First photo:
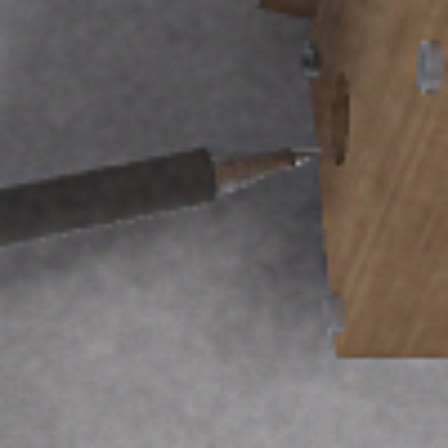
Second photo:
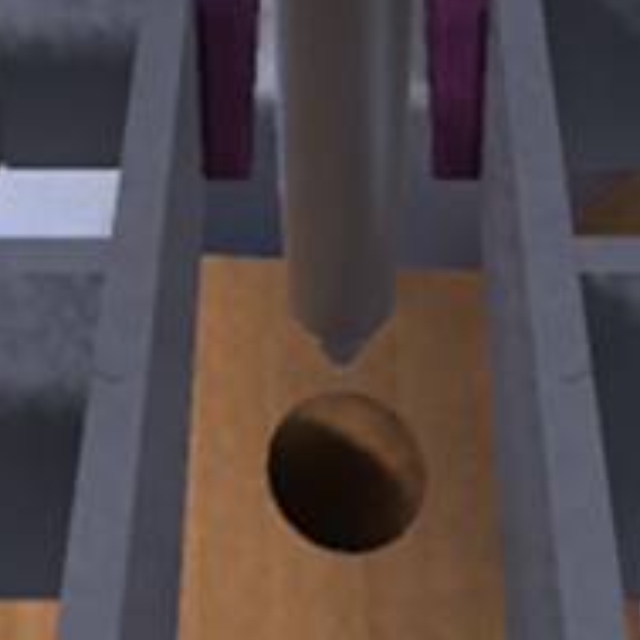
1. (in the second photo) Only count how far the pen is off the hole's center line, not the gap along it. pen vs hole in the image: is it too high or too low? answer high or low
high

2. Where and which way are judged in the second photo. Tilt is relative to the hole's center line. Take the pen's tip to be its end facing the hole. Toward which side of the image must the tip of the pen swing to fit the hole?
Left

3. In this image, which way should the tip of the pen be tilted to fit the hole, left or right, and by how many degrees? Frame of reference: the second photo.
Left, 13 degrees

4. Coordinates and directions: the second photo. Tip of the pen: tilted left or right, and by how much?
Right by 13°

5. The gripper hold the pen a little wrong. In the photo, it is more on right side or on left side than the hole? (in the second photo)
Left side
